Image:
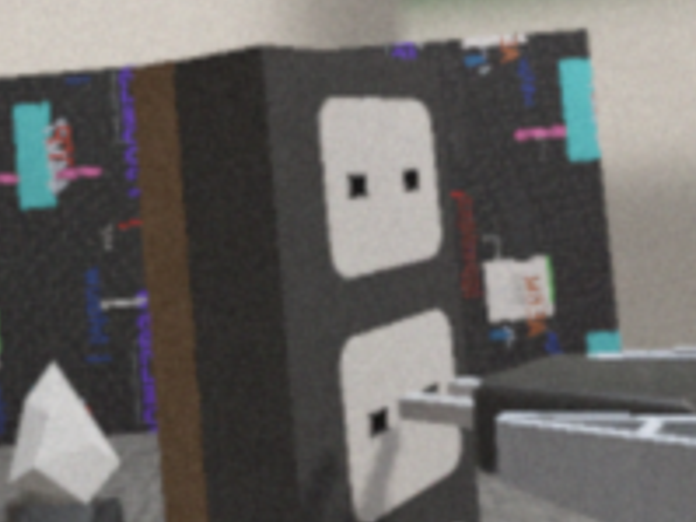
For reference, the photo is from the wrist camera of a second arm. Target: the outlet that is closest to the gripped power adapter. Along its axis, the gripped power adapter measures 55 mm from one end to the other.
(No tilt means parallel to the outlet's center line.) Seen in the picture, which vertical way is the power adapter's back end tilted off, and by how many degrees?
Down, 2°

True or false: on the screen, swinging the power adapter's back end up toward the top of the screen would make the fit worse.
False

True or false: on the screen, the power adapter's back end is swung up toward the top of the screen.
False

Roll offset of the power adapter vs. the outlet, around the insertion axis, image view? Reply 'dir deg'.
cw 5

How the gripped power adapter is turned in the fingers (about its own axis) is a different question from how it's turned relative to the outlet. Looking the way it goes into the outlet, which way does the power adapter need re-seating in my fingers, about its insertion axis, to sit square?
Counterclockwise

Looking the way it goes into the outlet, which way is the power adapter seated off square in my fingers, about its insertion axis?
Clockwise

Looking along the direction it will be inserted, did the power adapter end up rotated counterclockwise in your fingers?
No

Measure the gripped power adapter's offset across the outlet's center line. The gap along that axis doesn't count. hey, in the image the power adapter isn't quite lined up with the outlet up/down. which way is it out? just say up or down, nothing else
up

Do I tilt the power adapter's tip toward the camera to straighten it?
No.

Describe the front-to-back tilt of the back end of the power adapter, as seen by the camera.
Leaning away from the camera

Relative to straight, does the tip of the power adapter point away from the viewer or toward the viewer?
toward

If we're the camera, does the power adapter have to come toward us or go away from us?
away from us

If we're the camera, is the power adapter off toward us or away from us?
toward us
